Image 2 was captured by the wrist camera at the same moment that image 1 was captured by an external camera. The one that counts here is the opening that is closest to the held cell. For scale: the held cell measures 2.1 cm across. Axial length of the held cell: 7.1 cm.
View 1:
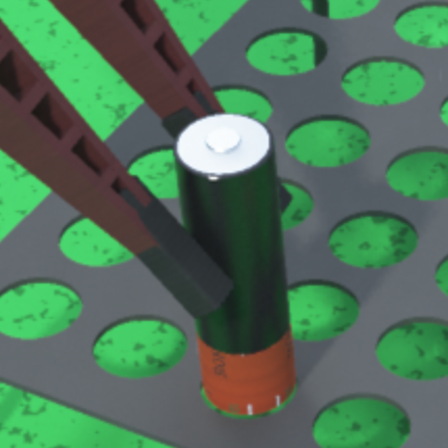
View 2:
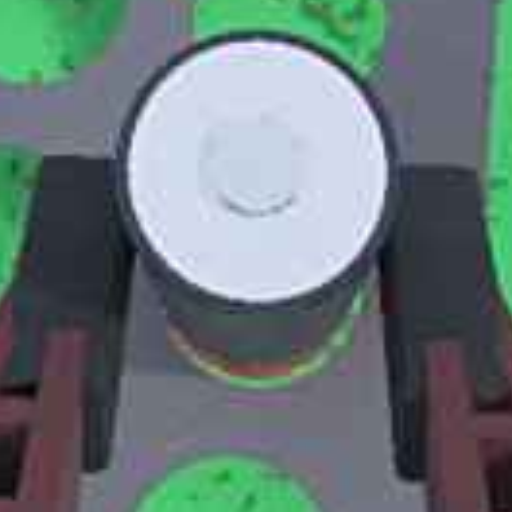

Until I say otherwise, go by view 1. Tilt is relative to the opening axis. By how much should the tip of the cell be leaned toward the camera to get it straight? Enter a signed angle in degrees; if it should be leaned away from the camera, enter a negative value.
2°

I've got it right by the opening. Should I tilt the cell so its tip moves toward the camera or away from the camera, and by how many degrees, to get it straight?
Tip toward the camera, 2°
